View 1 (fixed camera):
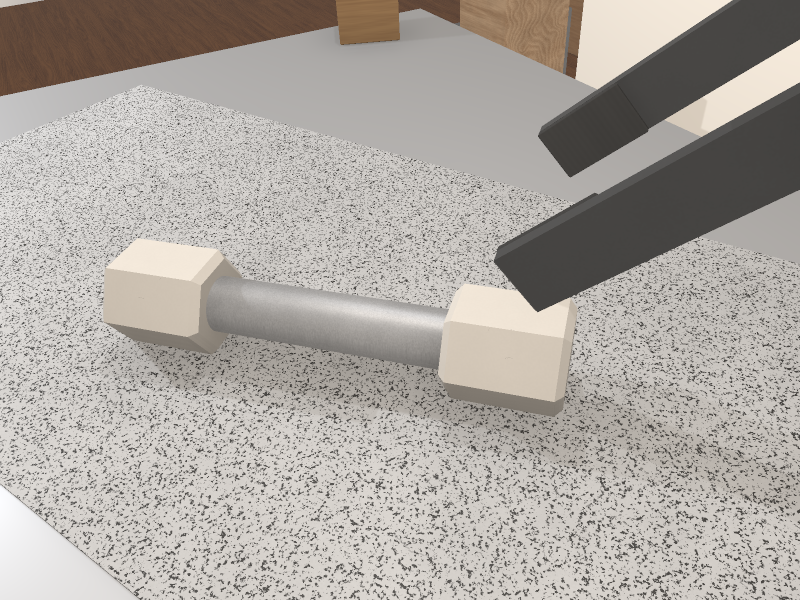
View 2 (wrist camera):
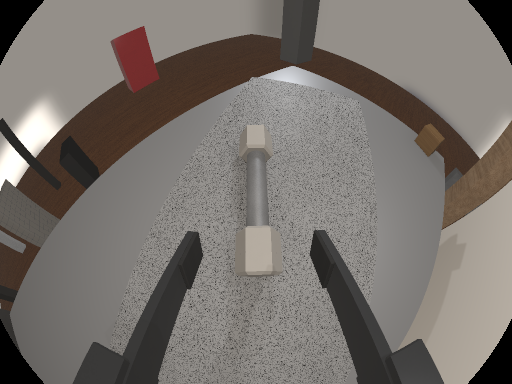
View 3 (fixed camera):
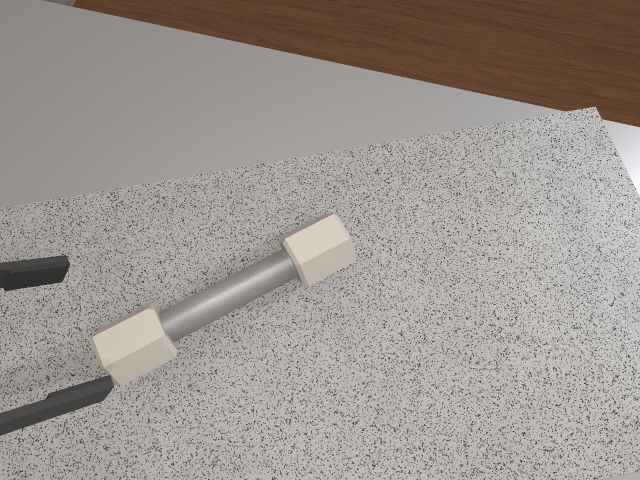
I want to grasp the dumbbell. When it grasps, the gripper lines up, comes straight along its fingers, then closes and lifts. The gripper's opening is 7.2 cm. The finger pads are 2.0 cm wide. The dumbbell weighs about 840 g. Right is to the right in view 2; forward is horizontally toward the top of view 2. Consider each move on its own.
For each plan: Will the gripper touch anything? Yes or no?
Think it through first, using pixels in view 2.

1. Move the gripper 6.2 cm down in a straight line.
Path of the gripper's tip: (256, 244) to (256, 259)
Height above the table: 8.4 cm to 2.2 cm
Nothing is in the way.
Answer: No

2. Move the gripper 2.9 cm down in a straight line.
Path of the gripper's tip: (256, 244) to (256, 253)
Height above the table: 8.4 cm to 5.5 cm
Nothing is in the way.
Answer: No

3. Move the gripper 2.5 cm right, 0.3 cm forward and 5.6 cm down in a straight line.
Path of the gripper's tip: (256, 244) to (283, 254)
Height above the table: 8.4 cm to 2.8 cm
After 5.3 cm, a finger hits the dumbbell at (240, 262).
Answer: Yes

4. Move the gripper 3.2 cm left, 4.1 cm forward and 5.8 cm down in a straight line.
Path of the gripper's tip: (256, 244) to (225, 218)
Height above the table: 8.4 cm to 2.6 cm
After 5.3 cm, a finger hits the dumbbell at (272, 233).
Answer: Yes

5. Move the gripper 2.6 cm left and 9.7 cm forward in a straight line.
Path of the gripper's tip: (256, 244) to (228, 137)
Height above the table: 8.4 cm to 8.4 cm
Nothing is in the way.
Answer: No
